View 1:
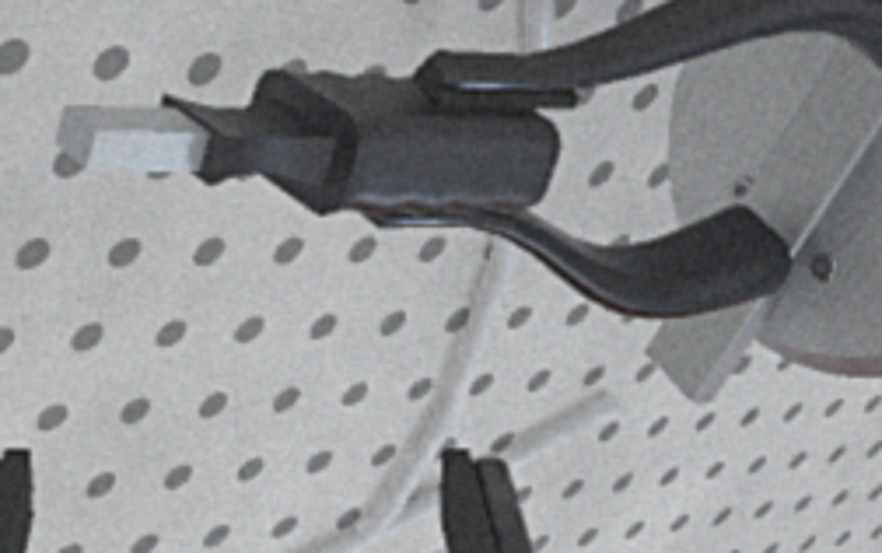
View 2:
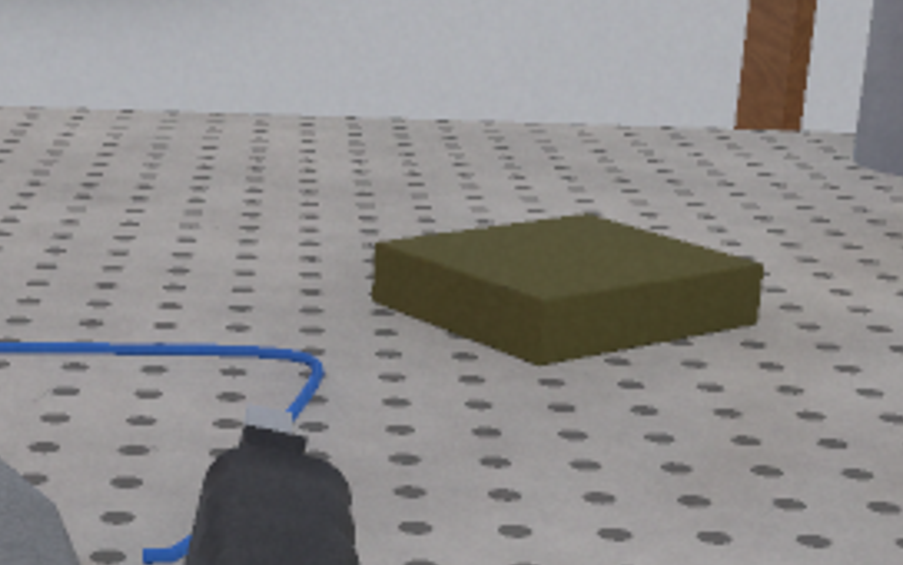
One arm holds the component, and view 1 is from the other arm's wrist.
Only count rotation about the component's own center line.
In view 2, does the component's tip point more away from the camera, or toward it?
Away
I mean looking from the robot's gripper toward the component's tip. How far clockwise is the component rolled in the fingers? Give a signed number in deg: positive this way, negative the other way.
12
